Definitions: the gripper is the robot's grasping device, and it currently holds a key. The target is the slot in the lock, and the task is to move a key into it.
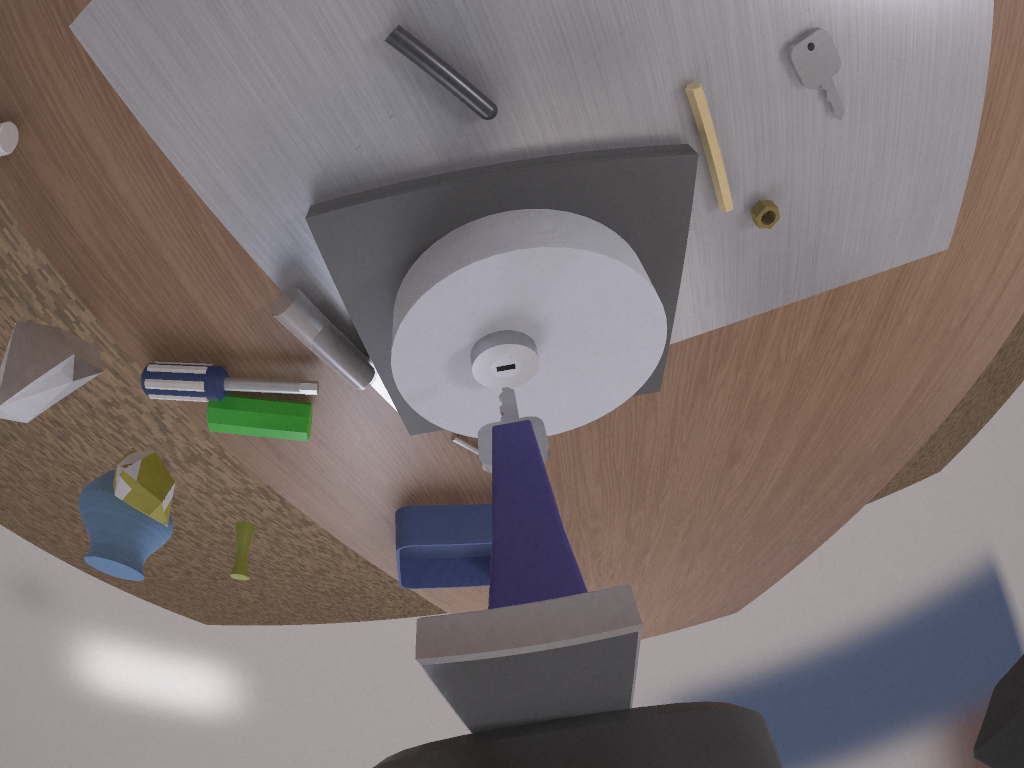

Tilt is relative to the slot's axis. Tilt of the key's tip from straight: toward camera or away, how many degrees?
Away, 21°

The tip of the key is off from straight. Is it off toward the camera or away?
away

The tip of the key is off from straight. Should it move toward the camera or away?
toward

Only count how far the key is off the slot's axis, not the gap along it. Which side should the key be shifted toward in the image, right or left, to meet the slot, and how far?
Right, 1.8 mm

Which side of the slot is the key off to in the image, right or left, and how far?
Left, 1.8 mm

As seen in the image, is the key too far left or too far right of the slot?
Too far left
